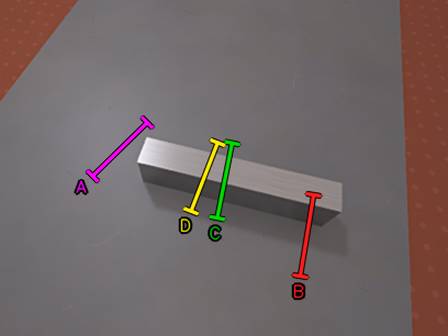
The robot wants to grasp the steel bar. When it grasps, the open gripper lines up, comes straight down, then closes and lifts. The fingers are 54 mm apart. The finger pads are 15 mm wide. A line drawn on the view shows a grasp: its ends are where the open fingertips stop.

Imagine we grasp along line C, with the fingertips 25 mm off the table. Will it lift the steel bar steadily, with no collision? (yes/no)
yes
